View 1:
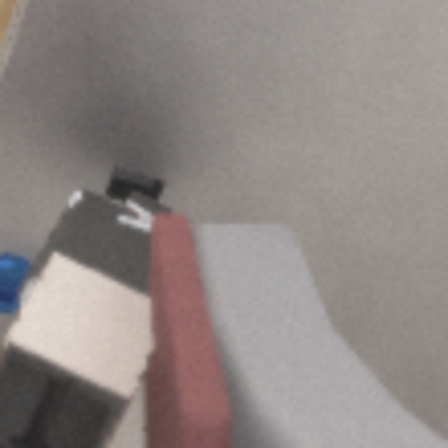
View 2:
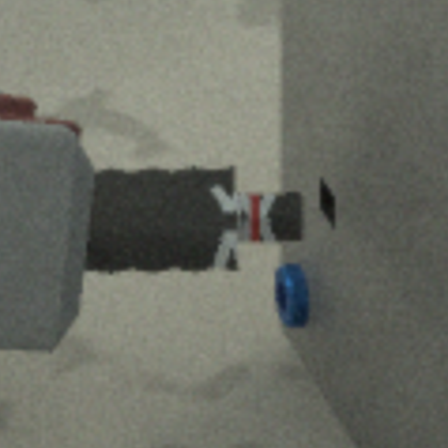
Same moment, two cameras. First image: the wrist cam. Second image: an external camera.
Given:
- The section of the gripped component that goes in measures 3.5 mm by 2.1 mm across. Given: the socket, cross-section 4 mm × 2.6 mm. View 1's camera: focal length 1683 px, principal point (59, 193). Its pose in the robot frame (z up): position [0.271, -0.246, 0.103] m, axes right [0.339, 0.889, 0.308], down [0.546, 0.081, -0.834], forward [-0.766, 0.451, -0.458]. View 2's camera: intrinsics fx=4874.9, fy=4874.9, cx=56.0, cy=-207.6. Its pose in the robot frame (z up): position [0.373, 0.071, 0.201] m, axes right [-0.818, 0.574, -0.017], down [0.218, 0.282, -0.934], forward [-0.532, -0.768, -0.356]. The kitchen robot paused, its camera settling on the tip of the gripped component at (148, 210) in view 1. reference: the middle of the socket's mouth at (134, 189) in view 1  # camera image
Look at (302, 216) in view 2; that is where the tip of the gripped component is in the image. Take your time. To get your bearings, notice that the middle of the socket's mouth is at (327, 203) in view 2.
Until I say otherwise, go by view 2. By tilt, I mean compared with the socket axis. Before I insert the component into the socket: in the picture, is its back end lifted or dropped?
Lifted
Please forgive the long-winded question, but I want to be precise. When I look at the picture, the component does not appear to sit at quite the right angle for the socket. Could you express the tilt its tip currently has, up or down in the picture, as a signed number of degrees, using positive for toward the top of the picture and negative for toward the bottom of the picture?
-6°
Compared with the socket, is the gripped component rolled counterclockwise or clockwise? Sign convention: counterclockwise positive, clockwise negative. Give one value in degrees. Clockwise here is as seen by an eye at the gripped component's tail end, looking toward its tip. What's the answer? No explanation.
-3
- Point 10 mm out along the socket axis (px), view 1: (138, 256)
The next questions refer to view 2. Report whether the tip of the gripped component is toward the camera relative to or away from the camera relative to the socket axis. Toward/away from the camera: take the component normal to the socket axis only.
Toward
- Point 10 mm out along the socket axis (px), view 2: (195, 219)
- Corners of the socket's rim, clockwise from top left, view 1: (115, 167), (164, 182), (153, 210), (104, 196)
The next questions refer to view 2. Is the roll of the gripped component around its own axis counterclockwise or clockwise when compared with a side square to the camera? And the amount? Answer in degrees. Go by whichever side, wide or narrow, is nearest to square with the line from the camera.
Can't tell exactly from this view: somewhere between 55° clockwise and 19° clockwise. I'd look again from closer, or from another side.
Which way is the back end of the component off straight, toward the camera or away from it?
Away from the camera, by 13°.
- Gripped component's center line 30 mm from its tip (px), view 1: (45, 416)
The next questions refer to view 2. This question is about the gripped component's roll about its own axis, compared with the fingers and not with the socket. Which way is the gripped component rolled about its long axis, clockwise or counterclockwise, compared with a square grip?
Clockwise
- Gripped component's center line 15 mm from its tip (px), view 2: (97, 220)
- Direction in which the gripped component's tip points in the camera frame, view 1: [0.25, -0.40, 0.88]
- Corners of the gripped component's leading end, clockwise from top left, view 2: (301, 192), (303, 215), (303, 241), (302, 217)
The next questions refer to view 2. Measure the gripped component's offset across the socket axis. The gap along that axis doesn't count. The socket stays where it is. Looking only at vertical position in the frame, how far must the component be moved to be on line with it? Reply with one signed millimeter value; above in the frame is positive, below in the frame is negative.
+0.8 mm
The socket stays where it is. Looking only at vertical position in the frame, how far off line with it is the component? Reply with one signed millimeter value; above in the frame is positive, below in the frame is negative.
-0.8 mm
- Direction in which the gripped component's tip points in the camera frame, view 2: [1.00, -0.02, -0.03]
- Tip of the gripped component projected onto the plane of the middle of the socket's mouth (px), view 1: (147, 196)
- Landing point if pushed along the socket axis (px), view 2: (331, 213)
